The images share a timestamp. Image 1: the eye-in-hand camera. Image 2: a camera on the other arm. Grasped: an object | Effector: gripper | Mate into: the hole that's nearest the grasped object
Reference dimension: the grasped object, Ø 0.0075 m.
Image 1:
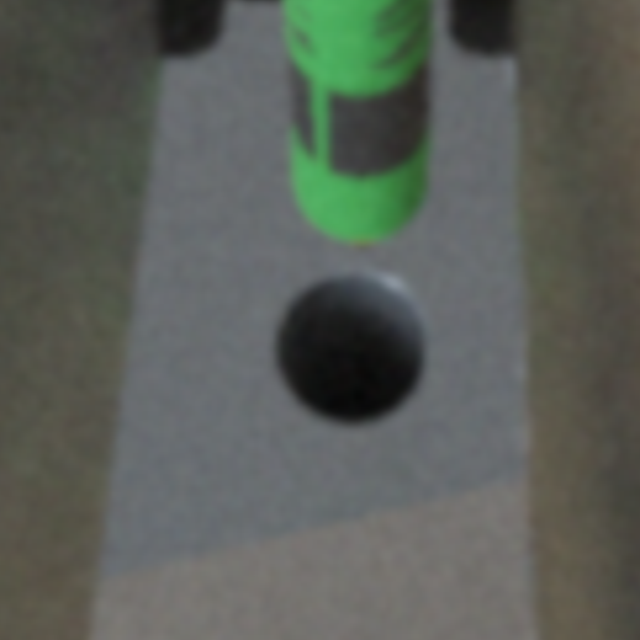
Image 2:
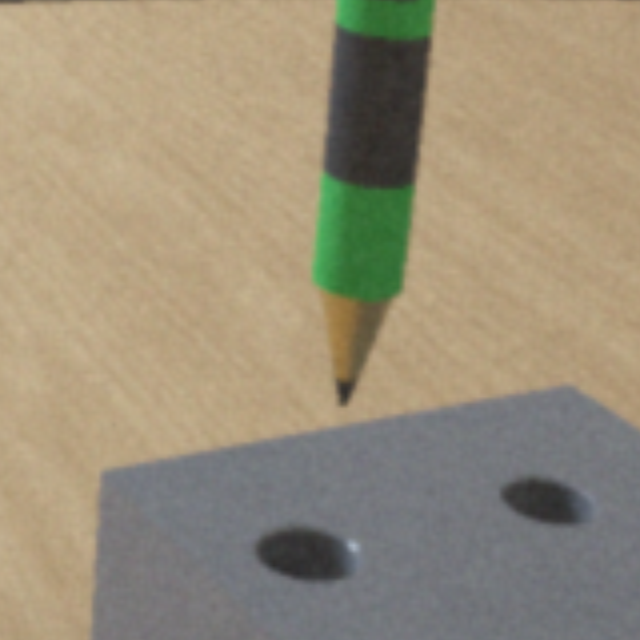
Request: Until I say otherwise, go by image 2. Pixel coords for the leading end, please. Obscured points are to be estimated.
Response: (343, 405)

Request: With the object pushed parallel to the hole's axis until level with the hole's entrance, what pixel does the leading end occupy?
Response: (324, 556)

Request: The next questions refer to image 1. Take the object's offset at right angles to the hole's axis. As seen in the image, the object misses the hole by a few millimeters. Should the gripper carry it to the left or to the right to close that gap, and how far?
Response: To the left, 1 mm

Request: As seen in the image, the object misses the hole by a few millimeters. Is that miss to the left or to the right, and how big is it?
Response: To the right, 1 mm

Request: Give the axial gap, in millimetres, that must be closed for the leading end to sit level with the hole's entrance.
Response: 14 mm

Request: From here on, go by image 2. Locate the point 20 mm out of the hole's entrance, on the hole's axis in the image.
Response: (333, 339)

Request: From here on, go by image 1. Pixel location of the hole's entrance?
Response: (352, 346)

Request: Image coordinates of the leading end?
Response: (362, 243)

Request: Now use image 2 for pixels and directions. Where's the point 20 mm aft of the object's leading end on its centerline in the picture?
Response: (369, 174)

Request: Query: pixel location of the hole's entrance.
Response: (308, 553)

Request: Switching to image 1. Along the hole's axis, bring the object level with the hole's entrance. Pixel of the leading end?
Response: (365, 327)

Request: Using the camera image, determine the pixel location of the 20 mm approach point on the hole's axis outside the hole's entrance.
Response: (347, 229)

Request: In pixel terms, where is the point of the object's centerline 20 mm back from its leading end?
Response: (361, 112)

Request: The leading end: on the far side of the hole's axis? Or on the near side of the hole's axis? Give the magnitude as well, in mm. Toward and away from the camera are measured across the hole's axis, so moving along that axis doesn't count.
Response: 1 mm to the far side

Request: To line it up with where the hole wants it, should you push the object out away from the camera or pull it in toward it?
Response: Pull in
